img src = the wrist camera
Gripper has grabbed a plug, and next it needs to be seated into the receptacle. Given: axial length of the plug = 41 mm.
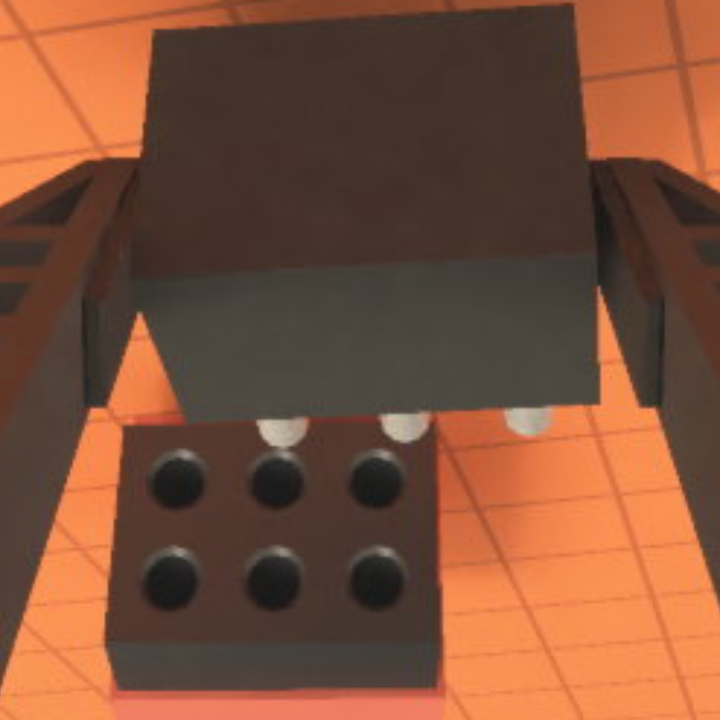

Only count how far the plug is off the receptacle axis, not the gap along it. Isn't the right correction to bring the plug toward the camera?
No

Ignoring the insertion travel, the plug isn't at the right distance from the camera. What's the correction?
Move it farther from the camera.

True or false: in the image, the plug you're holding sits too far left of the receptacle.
False

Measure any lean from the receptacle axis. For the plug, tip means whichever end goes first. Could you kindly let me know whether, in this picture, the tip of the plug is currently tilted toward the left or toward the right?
The tip is tilted toward the right.

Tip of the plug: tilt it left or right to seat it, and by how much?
Left by 6°
